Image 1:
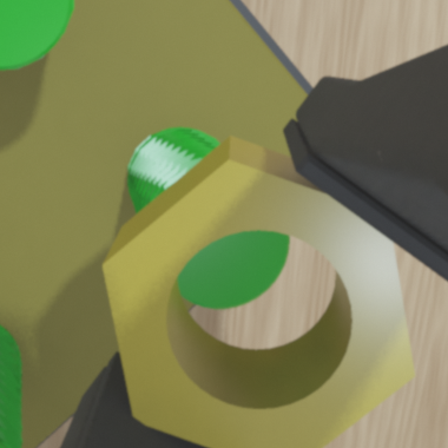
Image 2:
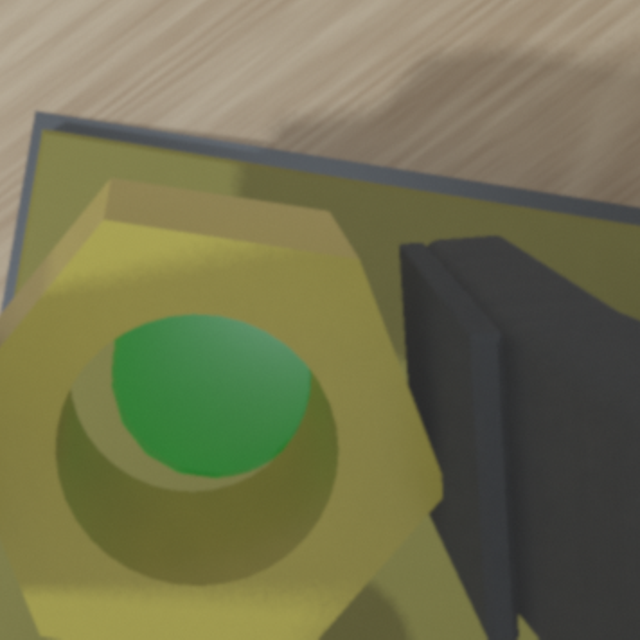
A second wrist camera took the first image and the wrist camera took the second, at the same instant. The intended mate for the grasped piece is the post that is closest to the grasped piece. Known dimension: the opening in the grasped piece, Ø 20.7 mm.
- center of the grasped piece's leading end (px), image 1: x=256, y=273
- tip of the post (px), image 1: x=226, y=246
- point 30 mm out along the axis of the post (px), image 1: x=286, y=336
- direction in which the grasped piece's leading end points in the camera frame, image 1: [0.04, -0.12, 0.99]
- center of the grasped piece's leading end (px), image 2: x=190, y=375
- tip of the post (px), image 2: x=211, y=374
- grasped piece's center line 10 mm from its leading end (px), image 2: x=193, y=417
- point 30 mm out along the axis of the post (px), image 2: x=181, y=420
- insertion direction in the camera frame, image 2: [0.15, 0.10, 0.98]
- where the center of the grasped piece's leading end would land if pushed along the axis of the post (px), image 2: x=200, y=362
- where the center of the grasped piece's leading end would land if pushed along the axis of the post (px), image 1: x=236, y=245
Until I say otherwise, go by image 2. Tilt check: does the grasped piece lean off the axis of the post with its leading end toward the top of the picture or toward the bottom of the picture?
up
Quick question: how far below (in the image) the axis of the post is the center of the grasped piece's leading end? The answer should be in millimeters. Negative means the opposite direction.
-1.0
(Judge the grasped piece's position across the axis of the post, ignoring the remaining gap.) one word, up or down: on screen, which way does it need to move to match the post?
down
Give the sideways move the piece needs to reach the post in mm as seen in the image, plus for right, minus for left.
+1.0 mm
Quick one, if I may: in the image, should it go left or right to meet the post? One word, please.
right
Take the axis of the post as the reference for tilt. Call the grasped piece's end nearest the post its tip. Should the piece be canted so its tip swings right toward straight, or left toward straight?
Right
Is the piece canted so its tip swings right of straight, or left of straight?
Left
